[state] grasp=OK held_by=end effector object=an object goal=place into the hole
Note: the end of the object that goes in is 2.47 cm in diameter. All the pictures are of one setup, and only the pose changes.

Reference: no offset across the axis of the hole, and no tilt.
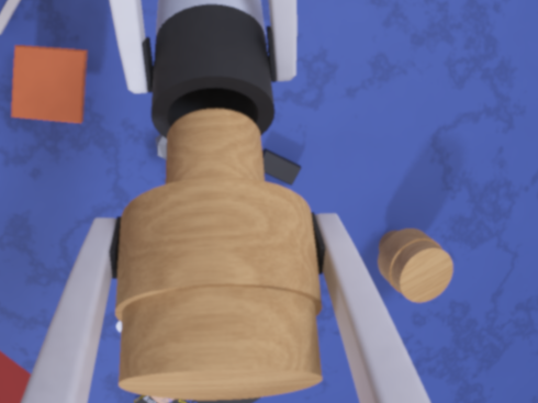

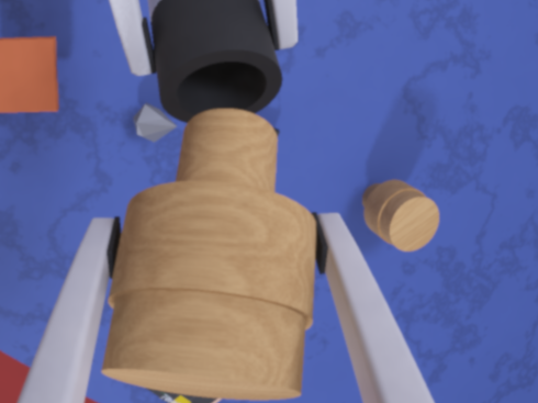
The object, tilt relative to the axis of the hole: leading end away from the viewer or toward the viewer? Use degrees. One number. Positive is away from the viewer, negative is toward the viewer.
3
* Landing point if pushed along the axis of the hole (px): (223, 98)
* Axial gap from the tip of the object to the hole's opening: 11.9 mm
